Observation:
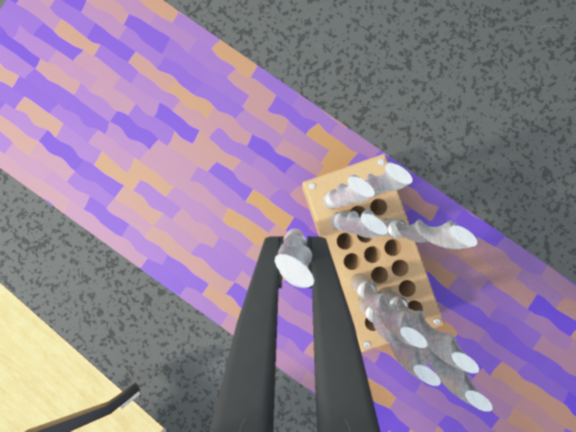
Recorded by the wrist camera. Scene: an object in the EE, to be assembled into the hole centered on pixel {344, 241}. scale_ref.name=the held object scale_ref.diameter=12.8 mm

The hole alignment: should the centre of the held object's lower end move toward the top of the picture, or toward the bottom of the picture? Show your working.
Leading end at (295, 236), hole at (344, 241)
Gap along the axis ≈ 7.1 mm
Pushed straight in, it lands at (295, 236)
Its miss has a component of 4.9 px toward the top of the picture
Scale that way ≈ 1.29 px/mm
Offset = 4.9 / 1.29 = 3.8 mm
=> Down

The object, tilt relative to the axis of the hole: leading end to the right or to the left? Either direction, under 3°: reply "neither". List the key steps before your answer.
Leading end at (295, 236)
50 mm back along its center line: (294, 242)
If it were straight, that would be at (294, 242)
The difference has a component of 0.0 px to the right
At about 1.74 px/mm, that's 0.0 / 1.74 = 0.0 mm
Its tail end leans asin(0.0 / 50) = 0° that way
=> neither

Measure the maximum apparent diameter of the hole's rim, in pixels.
17

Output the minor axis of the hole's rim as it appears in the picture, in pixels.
17

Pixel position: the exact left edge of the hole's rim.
(336, 241)

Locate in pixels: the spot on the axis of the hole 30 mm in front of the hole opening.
(352, 245)

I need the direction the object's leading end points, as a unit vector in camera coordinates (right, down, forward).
[0.03, 0.00, 1.00]

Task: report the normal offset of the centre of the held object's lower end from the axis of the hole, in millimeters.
38.8
